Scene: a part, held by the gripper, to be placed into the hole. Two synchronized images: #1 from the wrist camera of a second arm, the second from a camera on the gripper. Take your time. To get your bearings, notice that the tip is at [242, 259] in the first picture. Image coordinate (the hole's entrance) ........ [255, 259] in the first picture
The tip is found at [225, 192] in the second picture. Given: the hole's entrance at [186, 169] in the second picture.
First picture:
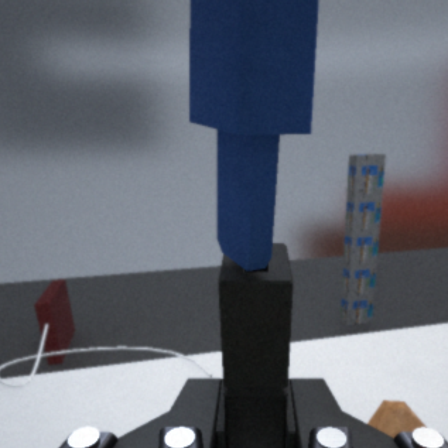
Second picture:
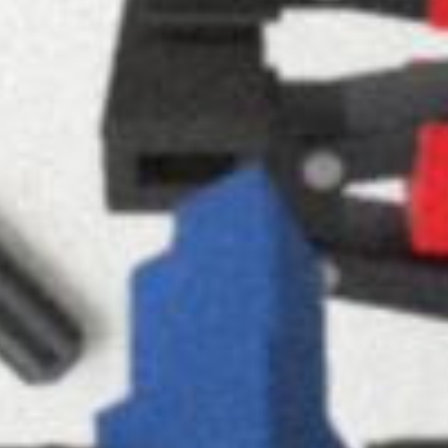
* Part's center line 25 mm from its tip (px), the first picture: [248, 60]
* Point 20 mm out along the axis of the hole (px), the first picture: [255, 118]
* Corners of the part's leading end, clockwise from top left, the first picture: [221, 252], [238, 249], [265, 268], [247, 271]
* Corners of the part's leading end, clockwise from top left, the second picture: [183, 200], [253, 162], [268, 185], [198, 222]
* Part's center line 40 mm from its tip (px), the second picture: [228, 411]
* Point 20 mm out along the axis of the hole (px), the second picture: [182, 268]
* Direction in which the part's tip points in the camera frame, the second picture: [-0.03, -0.50, 0.87]
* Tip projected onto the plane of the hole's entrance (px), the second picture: [225, 186]
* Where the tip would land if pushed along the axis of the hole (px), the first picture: [242, 269]
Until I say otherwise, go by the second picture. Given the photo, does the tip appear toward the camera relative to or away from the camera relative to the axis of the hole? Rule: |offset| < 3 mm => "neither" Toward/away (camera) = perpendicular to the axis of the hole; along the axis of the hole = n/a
neither
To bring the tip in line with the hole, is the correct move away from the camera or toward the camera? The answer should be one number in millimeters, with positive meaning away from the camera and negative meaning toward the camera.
-2
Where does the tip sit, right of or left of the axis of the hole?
Right
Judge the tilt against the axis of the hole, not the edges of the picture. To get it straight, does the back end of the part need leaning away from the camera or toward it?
Away from the camera
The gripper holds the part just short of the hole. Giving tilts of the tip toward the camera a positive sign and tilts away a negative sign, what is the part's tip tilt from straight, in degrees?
-3°
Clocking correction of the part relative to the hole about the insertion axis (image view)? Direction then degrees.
CW 30 deg
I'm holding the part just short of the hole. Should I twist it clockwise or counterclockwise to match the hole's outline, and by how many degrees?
Clockwise, 30 degrees.
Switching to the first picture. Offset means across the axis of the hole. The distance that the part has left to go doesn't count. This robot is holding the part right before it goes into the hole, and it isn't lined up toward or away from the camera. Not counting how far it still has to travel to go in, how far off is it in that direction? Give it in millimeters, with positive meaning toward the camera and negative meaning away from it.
+4 mm
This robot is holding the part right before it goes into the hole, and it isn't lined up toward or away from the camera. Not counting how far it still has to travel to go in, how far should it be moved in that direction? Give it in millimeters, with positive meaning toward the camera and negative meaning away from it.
-4 mm
